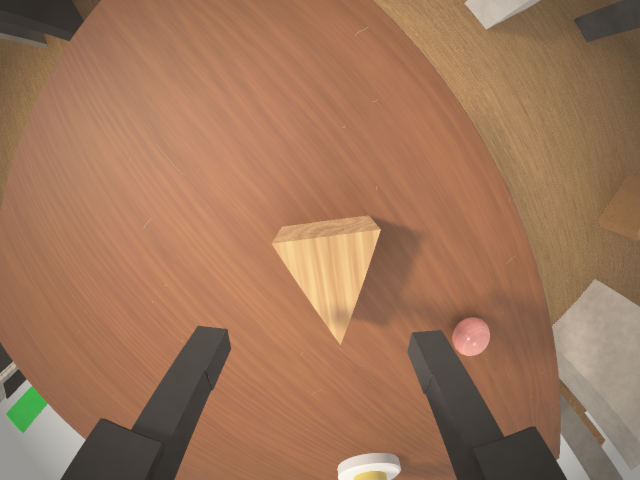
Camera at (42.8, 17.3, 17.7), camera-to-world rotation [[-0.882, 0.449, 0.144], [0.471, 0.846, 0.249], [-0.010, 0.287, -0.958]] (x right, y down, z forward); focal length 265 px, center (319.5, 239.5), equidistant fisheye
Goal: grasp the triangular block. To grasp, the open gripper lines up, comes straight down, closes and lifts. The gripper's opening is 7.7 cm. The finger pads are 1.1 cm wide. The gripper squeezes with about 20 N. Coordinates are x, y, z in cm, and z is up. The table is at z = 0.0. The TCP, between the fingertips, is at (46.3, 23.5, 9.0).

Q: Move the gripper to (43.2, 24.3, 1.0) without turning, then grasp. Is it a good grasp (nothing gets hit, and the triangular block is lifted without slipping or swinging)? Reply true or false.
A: false

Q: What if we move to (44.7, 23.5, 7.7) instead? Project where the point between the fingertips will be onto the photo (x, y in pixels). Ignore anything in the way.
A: (350, 313)

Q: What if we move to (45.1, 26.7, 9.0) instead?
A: (374, 380)

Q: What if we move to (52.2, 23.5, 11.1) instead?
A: (200, 412)

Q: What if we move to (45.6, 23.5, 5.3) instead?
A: (330, 296)
